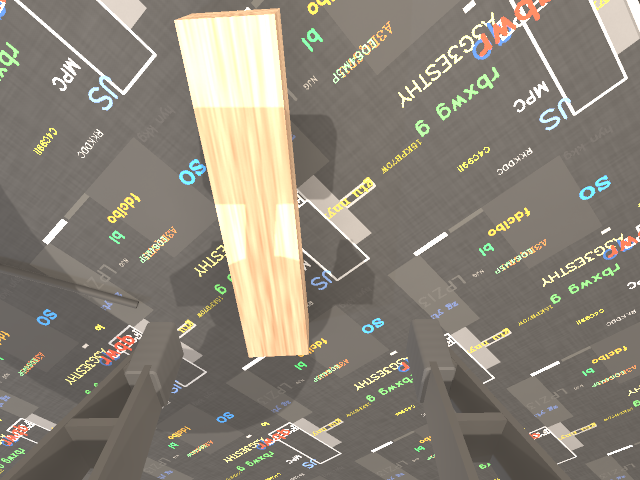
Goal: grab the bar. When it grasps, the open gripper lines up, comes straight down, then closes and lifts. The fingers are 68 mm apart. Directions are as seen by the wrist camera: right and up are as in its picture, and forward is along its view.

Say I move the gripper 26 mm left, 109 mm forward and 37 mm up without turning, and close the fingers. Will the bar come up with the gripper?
Yes
